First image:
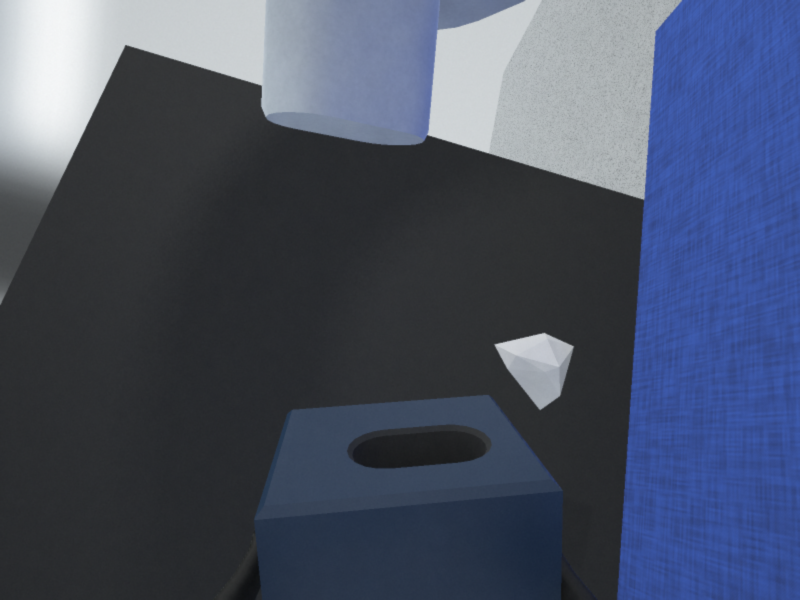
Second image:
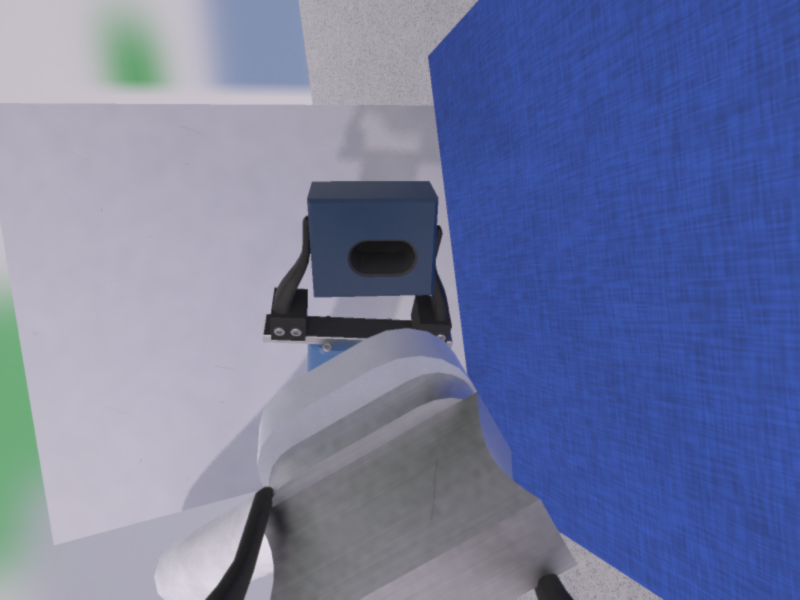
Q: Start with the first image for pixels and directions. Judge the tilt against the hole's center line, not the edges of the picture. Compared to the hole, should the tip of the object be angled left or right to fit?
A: Right.
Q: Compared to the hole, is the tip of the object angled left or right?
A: Left.
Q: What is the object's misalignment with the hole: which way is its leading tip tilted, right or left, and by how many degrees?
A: Left, 7.2 degrees
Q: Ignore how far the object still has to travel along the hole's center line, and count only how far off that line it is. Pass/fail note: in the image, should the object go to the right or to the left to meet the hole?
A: To the right
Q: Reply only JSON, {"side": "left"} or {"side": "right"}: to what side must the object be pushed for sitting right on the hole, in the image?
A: {"side": "right"}
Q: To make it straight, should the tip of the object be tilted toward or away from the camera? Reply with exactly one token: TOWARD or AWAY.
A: AWAY
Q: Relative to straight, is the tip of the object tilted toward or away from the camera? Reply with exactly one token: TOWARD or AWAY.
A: TOWARD
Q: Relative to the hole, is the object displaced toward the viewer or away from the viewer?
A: Toward the viewer
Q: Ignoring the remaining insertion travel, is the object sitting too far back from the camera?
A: No.
